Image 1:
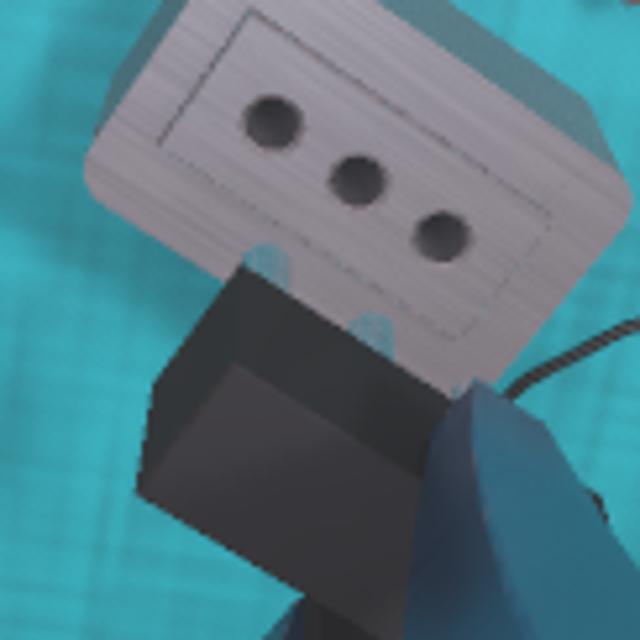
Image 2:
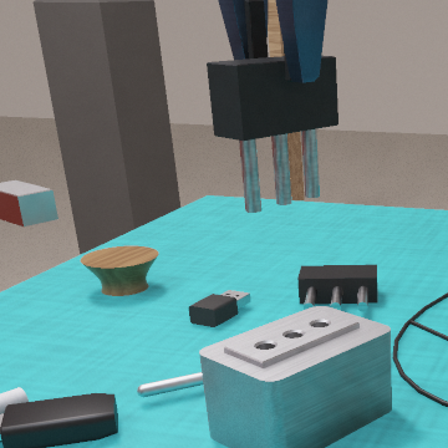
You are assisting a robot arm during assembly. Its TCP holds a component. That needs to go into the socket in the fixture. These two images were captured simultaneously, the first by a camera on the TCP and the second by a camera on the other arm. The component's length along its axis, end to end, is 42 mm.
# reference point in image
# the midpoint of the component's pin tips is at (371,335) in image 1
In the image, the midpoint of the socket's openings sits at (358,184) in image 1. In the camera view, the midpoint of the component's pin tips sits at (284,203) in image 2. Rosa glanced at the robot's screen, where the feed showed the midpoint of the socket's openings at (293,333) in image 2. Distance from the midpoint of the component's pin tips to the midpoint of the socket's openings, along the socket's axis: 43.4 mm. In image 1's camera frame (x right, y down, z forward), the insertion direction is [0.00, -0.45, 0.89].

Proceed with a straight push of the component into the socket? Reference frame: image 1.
Yes. It's lined up and straight, so slide it straight in.
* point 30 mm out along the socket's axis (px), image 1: (366,282)
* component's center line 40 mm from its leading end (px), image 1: (389,548)
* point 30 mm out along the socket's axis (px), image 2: (287,245)
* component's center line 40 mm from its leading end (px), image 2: (274,64)
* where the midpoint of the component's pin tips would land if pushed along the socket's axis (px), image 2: (293,333)
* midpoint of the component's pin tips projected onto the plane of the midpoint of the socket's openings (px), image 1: (358,184)
